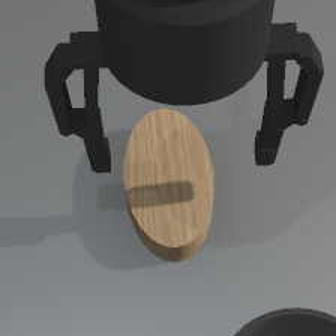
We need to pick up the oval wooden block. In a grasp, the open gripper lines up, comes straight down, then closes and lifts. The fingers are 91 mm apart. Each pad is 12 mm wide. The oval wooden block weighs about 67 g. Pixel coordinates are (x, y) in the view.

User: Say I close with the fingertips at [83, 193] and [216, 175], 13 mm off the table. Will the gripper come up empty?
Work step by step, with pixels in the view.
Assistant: Way in: clear.
The fingers overlap it by 9 mm from their tips.
Width at the pads: 59 mm
Once gripped, the pads press on it head-on.
Weight: about 67 g
Center of mass: [168, 183], 0 mm horizontally from the middle of where it's gripped
The pads can hold that.
Answer: No.
